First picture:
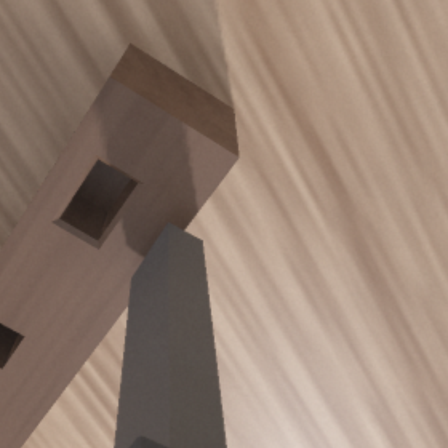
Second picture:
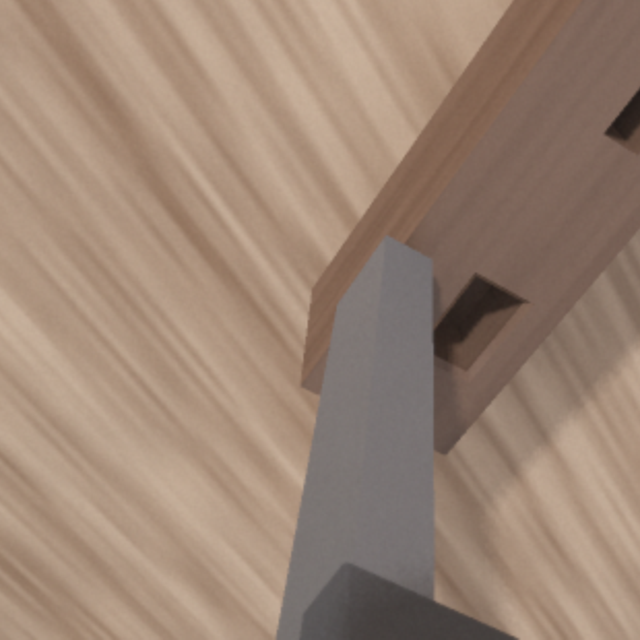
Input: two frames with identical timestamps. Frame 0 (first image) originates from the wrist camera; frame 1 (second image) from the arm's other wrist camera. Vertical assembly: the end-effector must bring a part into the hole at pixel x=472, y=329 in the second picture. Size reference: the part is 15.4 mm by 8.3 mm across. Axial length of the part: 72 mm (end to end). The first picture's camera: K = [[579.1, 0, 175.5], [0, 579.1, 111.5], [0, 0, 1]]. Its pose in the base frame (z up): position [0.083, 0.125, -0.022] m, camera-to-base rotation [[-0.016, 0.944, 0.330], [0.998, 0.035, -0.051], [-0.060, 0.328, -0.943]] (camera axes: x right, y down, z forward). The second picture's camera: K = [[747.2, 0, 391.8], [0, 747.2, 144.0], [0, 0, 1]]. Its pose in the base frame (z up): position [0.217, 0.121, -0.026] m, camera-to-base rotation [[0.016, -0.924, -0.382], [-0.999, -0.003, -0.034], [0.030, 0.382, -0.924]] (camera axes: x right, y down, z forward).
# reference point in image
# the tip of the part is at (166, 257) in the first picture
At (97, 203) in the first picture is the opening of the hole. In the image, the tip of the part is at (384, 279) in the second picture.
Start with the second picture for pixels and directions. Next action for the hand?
Tilt the part's back end 5° right, pivoting on its tip. Move the part 13.1 mm right and 13.0 mm to the far side. Then push it straight in.
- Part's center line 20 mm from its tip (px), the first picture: (166, 317)
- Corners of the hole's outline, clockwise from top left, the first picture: (96, 161), (137, 185), (97, 243), (57, 220)
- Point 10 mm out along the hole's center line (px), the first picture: (87, 228)
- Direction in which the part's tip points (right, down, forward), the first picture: [-0.02, -0.30, 0.95]
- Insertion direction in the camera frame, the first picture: [0.06, -0.33, 0.94]
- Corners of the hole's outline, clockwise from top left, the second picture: (477, 279), (525, 306), (467, 376), (420, 352)
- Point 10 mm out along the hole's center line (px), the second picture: (480, 368)
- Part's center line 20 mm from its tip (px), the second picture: (376, 364)
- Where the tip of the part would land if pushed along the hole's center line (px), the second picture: (384, 273)
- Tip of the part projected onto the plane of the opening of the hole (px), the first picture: (167, 252)

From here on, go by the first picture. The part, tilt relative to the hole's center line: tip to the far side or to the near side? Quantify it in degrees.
3° to the far side

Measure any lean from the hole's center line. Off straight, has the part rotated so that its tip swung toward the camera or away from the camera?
Away from the camera

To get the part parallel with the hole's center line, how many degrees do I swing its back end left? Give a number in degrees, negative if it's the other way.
4
